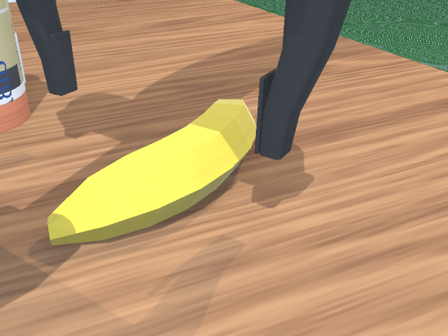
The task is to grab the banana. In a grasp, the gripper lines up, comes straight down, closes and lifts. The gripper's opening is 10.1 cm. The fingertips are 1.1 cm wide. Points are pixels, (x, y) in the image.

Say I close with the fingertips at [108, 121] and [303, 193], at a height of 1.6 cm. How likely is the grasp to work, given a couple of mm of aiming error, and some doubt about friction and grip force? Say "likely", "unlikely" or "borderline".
borderline
